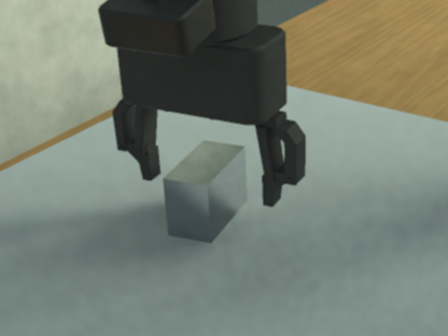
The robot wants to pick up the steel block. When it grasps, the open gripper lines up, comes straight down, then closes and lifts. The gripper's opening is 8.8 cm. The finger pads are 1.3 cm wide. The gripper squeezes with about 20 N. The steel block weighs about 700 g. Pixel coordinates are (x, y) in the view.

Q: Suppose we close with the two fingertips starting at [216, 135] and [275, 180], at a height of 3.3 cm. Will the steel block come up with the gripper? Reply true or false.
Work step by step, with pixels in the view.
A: Way in: clear.
The fingers overlap it by 1.1 cm from their tips.
They meet a corner or a slope.
That's too steep for friction to hold.
Answer: false
